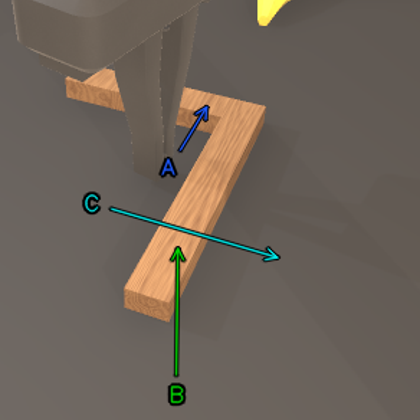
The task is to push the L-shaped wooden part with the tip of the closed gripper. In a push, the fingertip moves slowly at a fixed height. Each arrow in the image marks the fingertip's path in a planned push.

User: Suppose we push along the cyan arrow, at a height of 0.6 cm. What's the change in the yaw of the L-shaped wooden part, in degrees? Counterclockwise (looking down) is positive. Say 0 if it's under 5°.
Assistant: 33
